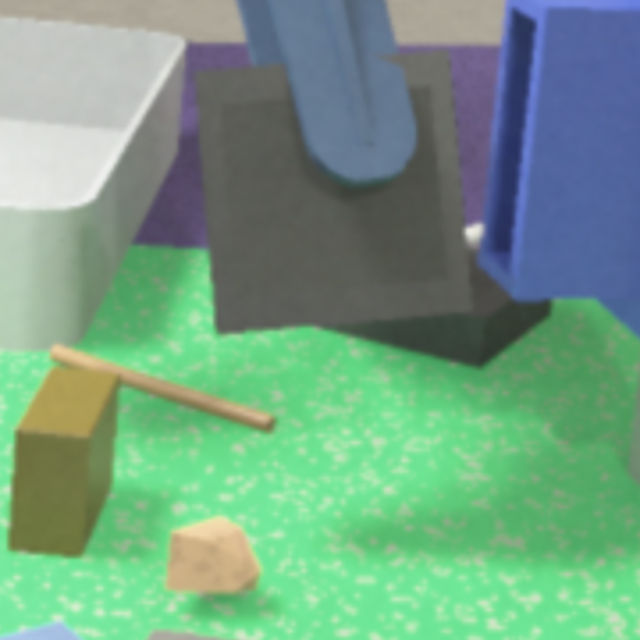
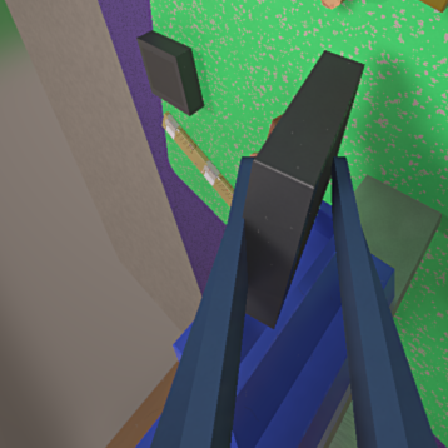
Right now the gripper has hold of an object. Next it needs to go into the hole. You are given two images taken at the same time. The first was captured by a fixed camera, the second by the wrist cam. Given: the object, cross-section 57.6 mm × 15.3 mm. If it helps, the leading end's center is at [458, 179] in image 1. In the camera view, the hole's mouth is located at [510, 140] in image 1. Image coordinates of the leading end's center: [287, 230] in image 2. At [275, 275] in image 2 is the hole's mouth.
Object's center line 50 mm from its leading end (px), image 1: [234, 200]
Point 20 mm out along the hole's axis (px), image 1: [426, 139]
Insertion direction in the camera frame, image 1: [0.94, 0.03, 0.34]
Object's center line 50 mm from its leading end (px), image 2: [316, 119]
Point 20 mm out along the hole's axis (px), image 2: [267, 235]
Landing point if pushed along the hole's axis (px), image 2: [290, 252]
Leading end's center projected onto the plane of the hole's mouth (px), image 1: [507, 180]

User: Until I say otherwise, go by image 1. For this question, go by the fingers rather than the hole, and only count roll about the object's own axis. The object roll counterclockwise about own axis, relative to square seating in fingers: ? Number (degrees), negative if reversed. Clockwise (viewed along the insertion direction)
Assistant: -21.3

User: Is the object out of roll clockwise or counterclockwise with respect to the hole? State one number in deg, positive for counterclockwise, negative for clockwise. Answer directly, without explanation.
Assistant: 18.2

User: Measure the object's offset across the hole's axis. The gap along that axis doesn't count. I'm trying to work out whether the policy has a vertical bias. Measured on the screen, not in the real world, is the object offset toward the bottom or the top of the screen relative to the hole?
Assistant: Bottom

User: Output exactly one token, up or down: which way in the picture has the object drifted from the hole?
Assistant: down

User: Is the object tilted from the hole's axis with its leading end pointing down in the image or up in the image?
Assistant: Up

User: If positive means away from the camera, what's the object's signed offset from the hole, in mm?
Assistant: +1.9 mm

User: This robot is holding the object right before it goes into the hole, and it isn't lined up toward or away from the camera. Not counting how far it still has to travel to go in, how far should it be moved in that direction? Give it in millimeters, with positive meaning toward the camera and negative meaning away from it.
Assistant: +1.9 mm

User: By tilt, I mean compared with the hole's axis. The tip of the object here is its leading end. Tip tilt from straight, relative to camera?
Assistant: 15.2° toward the camera.

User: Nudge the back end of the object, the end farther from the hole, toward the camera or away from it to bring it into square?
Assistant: Toward the camera

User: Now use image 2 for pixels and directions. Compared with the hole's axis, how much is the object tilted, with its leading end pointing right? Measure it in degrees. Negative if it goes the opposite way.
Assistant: -15.6

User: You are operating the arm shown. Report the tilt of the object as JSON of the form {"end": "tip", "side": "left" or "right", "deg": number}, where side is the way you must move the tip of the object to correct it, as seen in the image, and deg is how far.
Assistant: {"end": "tip", "side": "right", "deg": 15.6}

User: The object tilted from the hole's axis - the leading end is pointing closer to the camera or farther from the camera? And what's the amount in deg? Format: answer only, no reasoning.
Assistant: Farther, 4.2°

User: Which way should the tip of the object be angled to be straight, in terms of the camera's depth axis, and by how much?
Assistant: Toward the camera, 4.2°
